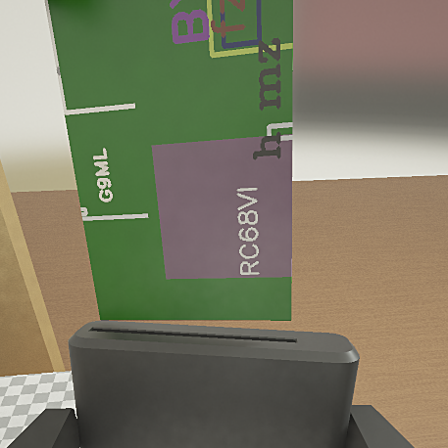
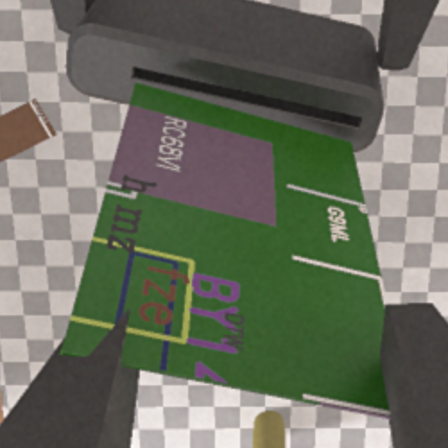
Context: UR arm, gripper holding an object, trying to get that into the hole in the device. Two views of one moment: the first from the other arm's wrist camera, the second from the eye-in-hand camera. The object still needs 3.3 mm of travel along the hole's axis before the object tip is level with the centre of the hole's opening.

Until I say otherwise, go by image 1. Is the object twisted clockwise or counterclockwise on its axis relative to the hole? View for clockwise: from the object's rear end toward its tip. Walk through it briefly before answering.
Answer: Across its tip, its midline runs from x=105, y=320 to x=286, y=320
Matched to the hole, that would run from x=101, y=322 to x=286, y=317
So it's rolled about 6° clockwise
So: Clockwise

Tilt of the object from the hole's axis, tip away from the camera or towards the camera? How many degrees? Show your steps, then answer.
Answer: Tip at x=192, y=320
50 mm back along its center line: x=173, y=112
If it were straight, that would be at x=192, y=112
The difference has a component of 0.4 px away from the camera
At about 0.69 px/mm, that's 0.4 / 0.69 = 0.6 mm
Its rear end leans asin(0.6 / 50) = 1° that way, so its tip points towards the camera
So: Towards, 1 degree

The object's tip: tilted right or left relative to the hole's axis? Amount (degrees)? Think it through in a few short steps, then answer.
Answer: Tip at x=192, y=320
50 mm back along its center line: x=173, y=112
If it were straight, that would be at x=192, y=112
The difference has a component of 19.0 px left
At about 4.38 px/mm, that's 19.0 / 4.38 = 4.3 mm
Its rear end leans asin(4.3 / 50) = 5° that way, so its tip points right
So: Right, 5 degrees

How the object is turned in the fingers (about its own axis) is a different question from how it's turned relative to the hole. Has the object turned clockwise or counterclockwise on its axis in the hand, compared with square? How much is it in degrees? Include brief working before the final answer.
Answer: Across its tip, its midline runs from x=105, y=320 to x=286, y=320
Square in the fingers, that would run from x=96, y=329 to x=282, y=311
So it's rolled about 18° clockwise
So: Clockwise, 18 degrees

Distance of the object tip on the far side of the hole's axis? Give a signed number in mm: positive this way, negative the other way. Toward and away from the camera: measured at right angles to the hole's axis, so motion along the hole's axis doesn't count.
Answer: 2.6

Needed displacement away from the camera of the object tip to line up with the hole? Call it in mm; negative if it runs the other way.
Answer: -2.6
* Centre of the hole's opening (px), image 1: x=192, y=334
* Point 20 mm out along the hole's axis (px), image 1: x=192, y=260
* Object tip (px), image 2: x=246, y=114
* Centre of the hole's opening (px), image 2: x=247, y=98
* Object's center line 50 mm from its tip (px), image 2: x=245, y=241
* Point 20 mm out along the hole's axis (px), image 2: x=239, y=138
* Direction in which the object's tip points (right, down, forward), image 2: [-0.04, -0.58, 0.81]
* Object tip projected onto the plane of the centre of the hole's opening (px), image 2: x=247, y=108
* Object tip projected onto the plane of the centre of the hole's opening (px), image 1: x=192, y=331

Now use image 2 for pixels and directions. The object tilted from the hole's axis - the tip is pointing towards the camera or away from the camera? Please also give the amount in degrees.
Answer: 0 degrees
